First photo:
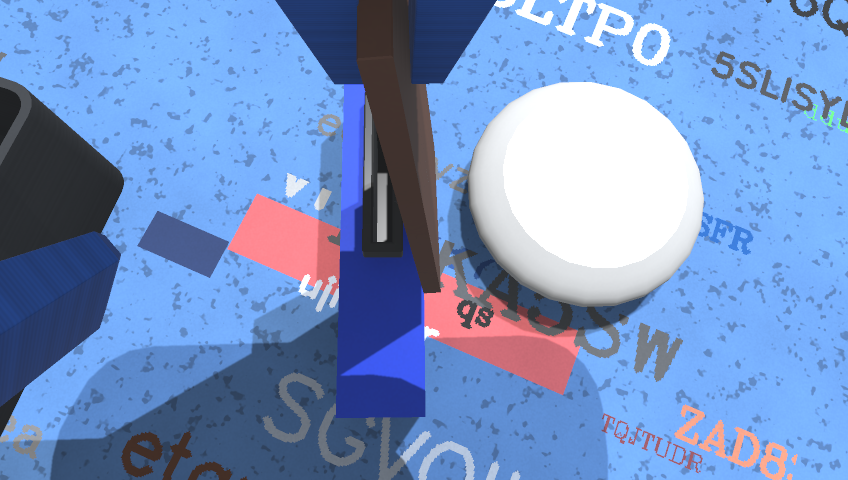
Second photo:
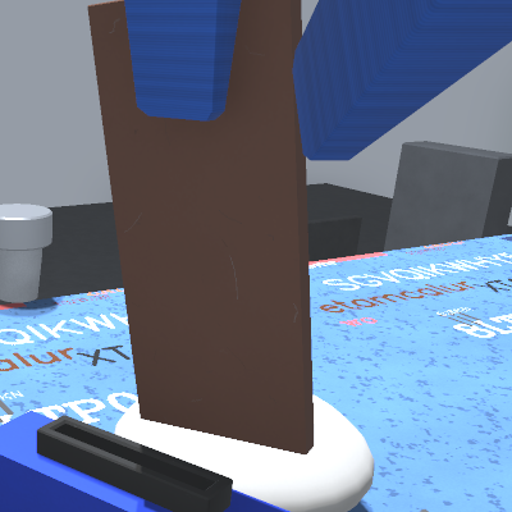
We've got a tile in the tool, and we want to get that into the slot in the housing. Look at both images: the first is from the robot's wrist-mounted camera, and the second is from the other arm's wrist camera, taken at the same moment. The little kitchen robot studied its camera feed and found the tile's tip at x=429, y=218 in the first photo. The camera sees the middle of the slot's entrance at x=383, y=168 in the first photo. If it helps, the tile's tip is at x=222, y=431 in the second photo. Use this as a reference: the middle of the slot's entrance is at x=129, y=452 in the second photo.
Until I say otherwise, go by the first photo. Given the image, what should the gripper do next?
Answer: Swing the tile's tail end 8° to the right and 6° toward the viewer, pivoting on its lower end. Shift the tile 12.7 mm to the left and 15.4 mm away from the viewer. Then guide it straight in.
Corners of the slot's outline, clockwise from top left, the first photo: x=374, y=99, x=392, y=99, x=392, y=241, x=372, y=241
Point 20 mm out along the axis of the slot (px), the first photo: x=381, y=136
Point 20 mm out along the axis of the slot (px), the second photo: x=134, y=370
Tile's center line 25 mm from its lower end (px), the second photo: x=213, y=326
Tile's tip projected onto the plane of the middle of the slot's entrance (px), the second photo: x=219, y=455
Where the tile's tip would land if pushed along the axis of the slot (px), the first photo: x=428, y=224
